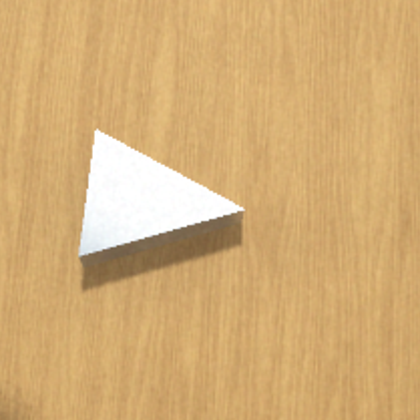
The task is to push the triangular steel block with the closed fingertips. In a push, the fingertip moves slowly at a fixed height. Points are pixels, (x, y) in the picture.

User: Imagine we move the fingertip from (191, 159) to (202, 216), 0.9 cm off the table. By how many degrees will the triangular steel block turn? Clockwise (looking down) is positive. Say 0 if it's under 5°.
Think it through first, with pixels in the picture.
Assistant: In the picture, it goes mostly down.
The center of mass is at (140, 204).
The push's line passes right of the center of mass.
Pushing down, right of the center of mass, turns it clockwise.
Answer: 32
